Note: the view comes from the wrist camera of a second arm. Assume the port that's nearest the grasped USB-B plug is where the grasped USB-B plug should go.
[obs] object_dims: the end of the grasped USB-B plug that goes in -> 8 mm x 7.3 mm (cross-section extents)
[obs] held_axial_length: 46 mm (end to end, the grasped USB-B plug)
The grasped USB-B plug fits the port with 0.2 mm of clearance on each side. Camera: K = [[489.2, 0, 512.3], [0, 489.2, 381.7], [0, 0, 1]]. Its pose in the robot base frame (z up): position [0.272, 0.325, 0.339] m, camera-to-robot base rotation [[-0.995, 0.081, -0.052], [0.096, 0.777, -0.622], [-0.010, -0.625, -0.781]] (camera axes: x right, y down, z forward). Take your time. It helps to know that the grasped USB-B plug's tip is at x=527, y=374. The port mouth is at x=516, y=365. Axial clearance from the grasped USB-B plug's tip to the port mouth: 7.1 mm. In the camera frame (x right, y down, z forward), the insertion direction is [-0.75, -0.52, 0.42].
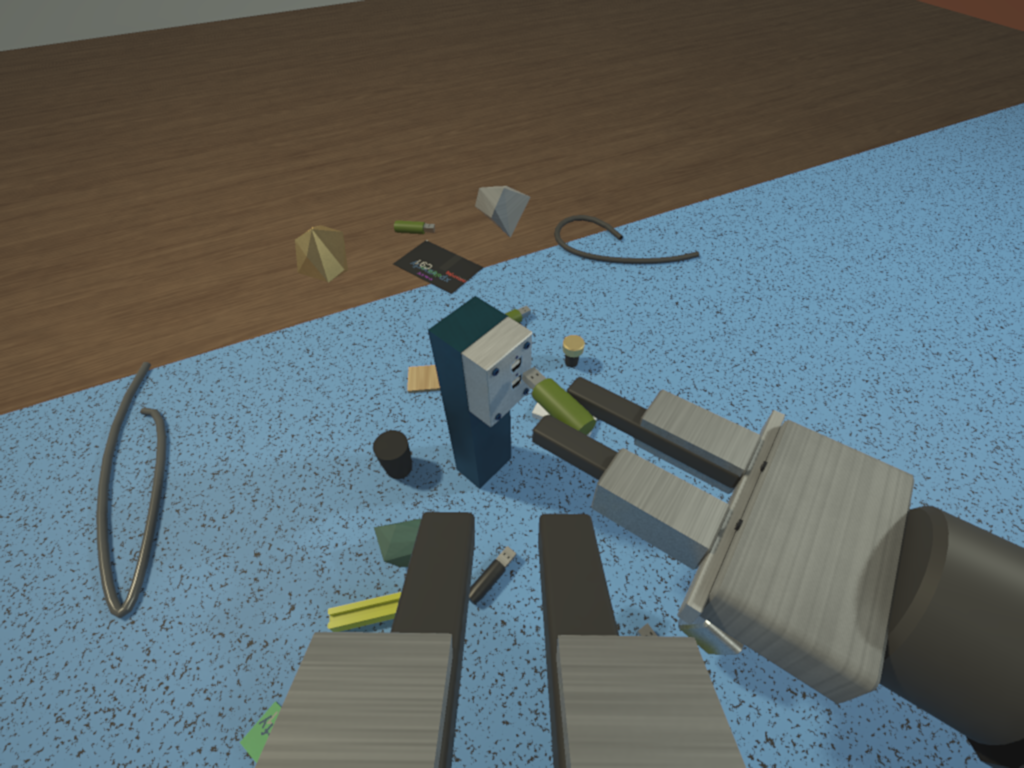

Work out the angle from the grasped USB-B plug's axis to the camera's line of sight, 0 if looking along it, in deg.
59 degrees
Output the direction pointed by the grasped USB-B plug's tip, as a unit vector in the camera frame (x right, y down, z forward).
[-0.61, -0.60, 0.52]
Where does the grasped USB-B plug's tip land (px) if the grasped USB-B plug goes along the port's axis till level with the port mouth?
x=517, y=367
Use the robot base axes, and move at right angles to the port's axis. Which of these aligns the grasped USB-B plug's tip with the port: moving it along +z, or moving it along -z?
+z
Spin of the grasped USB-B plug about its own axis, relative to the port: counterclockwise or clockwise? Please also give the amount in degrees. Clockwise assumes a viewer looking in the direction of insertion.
Unclear from this view: probably between 17 degrees clockwise and 15 degrees counterclockwise. A closer look or another angle would help.
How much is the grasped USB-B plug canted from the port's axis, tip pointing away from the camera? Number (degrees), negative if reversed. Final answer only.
+7
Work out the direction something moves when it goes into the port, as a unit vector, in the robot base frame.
[0.68, -0.73, 0.00]
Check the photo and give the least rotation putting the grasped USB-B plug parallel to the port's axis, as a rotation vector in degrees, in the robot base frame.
[-1, -1, 11]
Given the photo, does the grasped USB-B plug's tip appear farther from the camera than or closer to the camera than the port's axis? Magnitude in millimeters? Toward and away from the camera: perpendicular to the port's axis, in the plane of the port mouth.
farther, 3 mm
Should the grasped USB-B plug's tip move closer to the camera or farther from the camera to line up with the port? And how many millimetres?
closer, 3 mm
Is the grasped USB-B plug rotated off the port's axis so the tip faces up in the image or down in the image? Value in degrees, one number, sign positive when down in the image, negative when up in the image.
-8
